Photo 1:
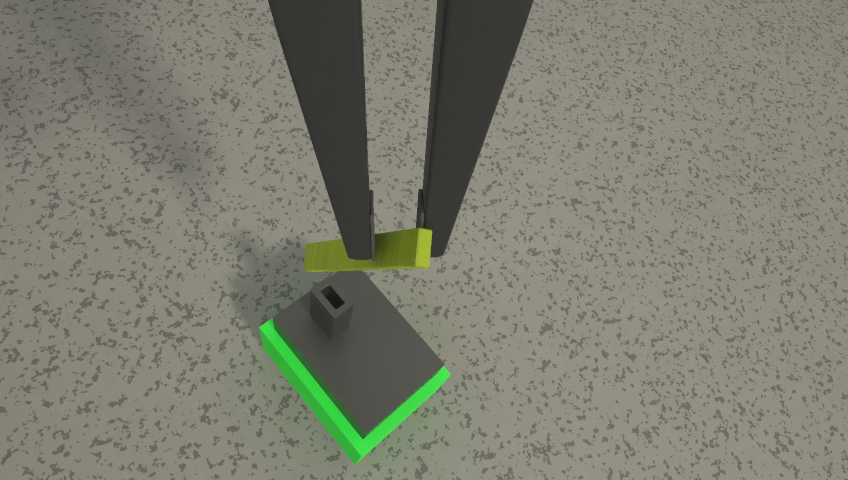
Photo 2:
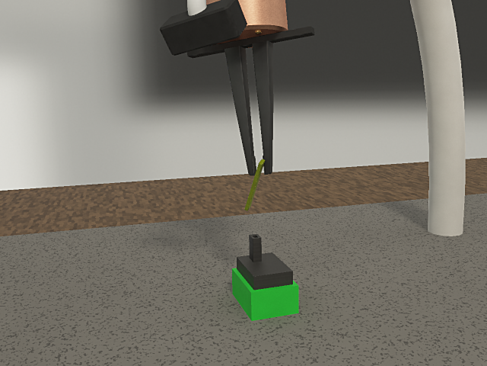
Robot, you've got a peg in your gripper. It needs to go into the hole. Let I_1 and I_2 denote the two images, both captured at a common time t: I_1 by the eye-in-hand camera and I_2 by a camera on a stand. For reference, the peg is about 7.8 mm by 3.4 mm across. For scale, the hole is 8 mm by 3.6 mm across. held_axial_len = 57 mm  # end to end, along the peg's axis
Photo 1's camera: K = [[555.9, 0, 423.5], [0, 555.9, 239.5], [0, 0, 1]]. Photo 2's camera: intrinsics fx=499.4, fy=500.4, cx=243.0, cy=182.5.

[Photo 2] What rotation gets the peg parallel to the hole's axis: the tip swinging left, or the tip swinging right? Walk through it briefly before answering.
Tip at (247, 208)
50 mm back along its center line: (260, 167)
If it were straight, that would be at (246, 155)
The difference has a component of 13.2 px right
At about 1.12 px/mm, that's 13.2 / 1.12 = 11.8 mm
Its top leans asin(11.8 / 50) = 14° that way, so its tip points left
Answer: right

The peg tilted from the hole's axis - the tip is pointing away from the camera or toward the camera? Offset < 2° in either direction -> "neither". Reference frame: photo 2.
away

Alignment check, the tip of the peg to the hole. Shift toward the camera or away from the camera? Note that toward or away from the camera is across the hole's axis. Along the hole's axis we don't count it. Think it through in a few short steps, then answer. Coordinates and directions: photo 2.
Photo 2: tip at (247, 208), hole at (255, 236)
Photo 1: tip at (309, 257), hole at (332, 296)
Let g be the gap along the axis, d the offset away from photo 2's camera, and s the offset to the right in photo 2
s ≈ -6.8 mm
In photo 2 it looks 26.1 mm out along the axis: 0.95 g + 0.31 d = 26.1
In photo 1 it looks 10.0 mm out along the axis: 0.38 g + 0.83 d + 0.42 s = 10.0
Solving: g = 26.4 mm, d = 3.4 mm
Answer: toward

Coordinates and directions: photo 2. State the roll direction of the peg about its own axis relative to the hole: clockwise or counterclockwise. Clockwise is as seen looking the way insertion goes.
clockwise

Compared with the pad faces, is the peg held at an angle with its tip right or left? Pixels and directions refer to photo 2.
left
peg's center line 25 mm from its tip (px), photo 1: (350, 254)
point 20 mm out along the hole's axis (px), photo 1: (336, 270)
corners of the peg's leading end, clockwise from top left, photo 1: (305, 243), (317, 245), (313, 272), (302, 270)
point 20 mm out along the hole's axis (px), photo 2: (254, 215)
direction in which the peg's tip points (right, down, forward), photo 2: [-0.21, 0.74, 0.64]
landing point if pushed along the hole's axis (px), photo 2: (247, 235)
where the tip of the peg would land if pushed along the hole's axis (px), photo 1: (308, 293)

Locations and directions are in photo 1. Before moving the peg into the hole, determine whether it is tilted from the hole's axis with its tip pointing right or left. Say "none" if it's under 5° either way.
left

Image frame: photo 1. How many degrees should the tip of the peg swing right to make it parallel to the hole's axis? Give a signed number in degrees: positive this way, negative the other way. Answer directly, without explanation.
+24
